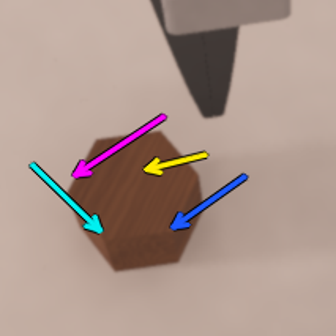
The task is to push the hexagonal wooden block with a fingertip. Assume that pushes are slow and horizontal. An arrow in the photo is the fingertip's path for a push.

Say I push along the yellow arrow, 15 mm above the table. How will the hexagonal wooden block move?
It slides, and turns counterclockwise by about 25° (seen from above).
